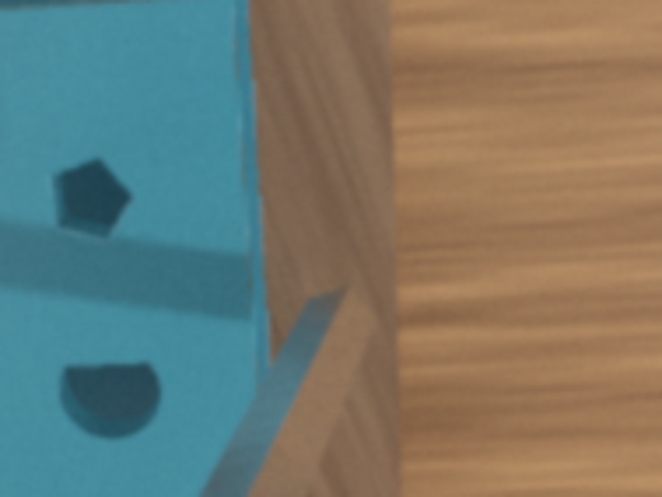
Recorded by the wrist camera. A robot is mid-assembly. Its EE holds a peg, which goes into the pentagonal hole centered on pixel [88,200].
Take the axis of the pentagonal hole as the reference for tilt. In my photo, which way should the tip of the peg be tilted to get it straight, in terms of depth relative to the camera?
Away from the camera
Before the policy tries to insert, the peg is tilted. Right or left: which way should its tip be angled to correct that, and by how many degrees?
Left, 10 degrees
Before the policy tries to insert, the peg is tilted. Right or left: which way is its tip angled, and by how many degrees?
Right, 10 degrees
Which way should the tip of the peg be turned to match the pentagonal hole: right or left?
Left
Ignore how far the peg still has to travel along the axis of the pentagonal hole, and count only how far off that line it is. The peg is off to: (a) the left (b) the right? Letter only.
b
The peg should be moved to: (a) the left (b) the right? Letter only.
a
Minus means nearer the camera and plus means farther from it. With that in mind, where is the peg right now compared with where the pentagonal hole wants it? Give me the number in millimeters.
+6.4 mm
